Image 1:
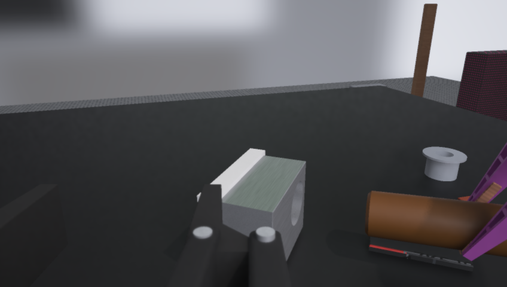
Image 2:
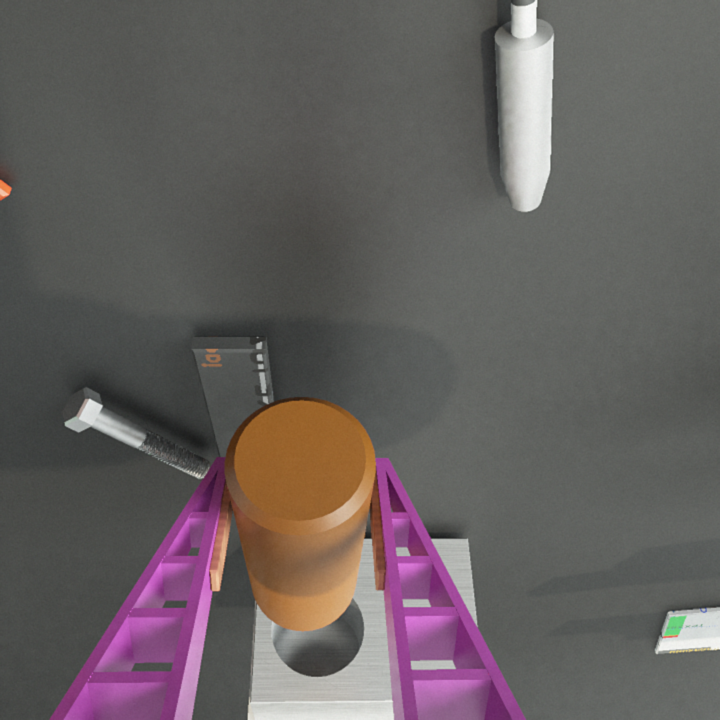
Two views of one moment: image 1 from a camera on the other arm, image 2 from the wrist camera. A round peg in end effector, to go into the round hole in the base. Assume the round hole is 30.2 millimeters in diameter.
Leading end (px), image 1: [366, 212]
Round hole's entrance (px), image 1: [297, 203]
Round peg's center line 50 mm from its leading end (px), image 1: [456, 224]
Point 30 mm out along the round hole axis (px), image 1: [342, 211]
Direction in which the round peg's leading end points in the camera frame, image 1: [-0.93, -0.06, 0.37]
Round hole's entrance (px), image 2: [317, 628]
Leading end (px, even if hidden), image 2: [304, 579]
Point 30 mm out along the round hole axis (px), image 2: [318, 597]
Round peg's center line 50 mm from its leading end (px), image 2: [302, 513]
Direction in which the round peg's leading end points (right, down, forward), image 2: [-0.05, 0.54, 0.84]
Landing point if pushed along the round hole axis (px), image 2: [305, 627]
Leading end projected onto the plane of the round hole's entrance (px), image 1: [298, 200]
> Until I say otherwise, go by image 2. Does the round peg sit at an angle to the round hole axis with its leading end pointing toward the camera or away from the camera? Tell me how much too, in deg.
Away, 3.6°
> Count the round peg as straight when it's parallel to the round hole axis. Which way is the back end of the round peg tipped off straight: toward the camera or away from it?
The back end is tipped toward the camera.
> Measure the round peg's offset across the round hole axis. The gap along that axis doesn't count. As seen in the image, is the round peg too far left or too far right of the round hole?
Too far left
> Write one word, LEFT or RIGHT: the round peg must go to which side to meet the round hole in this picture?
RIGHT
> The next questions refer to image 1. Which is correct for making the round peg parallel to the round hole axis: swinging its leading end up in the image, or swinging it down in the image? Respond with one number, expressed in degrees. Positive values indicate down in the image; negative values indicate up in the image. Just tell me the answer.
-3.1
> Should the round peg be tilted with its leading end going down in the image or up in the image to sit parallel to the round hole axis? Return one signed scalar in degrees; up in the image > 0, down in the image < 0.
3.1
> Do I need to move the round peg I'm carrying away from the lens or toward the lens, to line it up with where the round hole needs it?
I need to move it toward the lens.
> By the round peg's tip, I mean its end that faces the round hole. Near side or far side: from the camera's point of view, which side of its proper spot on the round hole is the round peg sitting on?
Far side
